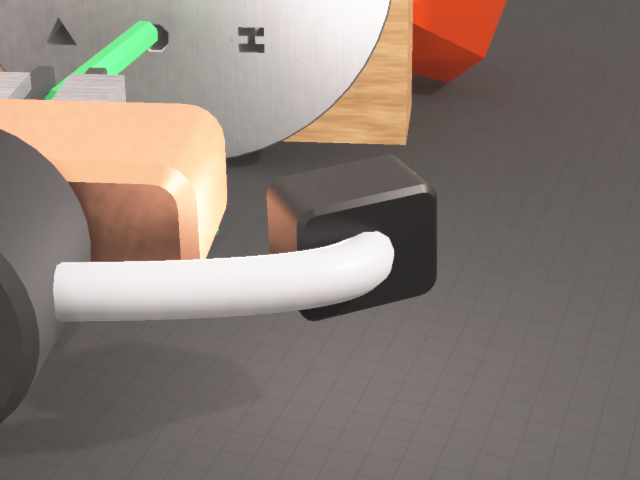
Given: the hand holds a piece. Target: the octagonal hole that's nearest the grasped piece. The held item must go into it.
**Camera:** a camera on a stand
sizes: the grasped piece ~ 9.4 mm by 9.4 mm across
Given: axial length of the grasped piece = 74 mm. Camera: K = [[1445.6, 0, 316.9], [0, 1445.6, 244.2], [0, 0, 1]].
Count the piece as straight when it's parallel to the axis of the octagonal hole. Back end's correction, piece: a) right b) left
a
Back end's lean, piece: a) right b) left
b
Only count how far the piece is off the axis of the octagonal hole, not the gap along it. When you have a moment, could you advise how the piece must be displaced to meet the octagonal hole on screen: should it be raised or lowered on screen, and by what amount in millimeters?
Lowered, 6.2 mm
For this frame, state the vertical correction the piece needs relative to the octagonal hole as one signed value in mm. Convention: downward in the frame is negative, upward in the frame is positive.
-6.2 mm
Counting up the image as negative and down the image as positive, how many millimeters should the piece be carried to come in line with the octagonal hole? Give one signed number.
+6.2 mm
